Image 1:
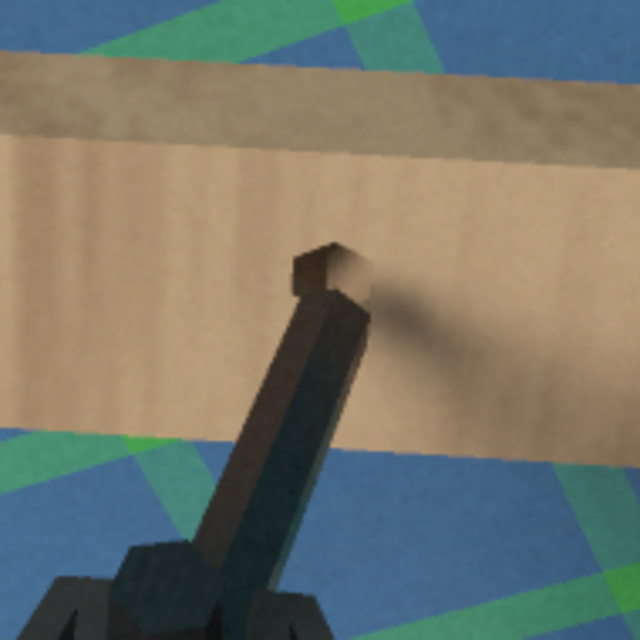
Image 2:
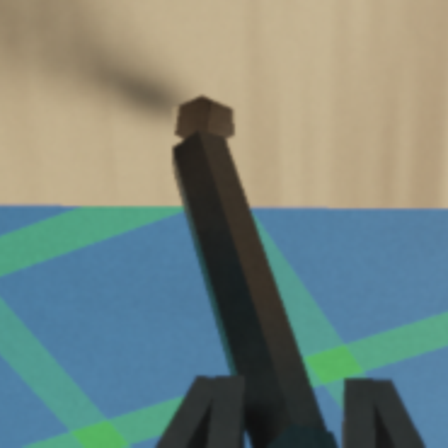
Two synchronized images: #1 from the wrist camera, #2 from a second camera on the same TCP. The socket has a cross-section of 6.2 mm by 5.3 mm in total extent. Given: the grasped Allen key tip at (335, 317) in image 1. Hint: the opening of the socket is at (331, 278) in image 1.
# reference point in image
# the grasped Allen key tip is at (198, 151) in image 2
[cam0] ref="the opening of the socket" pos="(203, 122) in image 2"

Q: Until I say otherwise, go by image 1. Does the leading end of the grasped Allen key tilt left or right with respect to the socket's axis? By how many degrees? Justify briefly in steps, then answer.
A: Leading end at (335, 317)
20 mm back along its center line: (237, 556)
If it were straight, that would be at (350, 575)
The difference has a component of 111.4 px left
At about 18.67 px/mm, that's 111.4 / 18.67 = 6.0 mm
Its tail end leans asin(6.0 / 20) = 17° that way, so its leading end points right
Final answer: right, 17°

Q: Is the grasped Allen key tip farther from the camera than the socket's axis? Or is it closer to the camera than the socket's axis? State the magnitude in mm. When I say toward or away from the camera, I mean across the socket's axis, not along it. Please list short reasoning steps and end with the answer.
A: Image 1: leading end at (335, 317), socket at (331, 278)
Image 2: leading end at (198, 151), socket at (203, 122)
Let g be the gap along the axis, d the offset away from image 1's camera, and s the offset to the right in image 1
s ≈ 0.1 mm
In image 1 it looks 2.4 mm out along the axis: 0.64 g + 0.77 d = 2.4
In image 2 it looks 2.5 mm out along the axis: 0.67 g - 0.72 d + 0.19 s = 2.5
Solving: g = 3.7 mm, d = 0.0 mm
Final answer: 0.0 mm
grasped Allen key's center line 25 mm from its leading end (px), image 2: (275, 396)
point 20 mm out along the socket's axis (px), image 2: (178, 307)
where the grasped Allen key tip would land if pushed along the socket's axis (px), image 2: (202, 121)
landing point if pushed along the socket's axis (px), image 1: (333, 278)
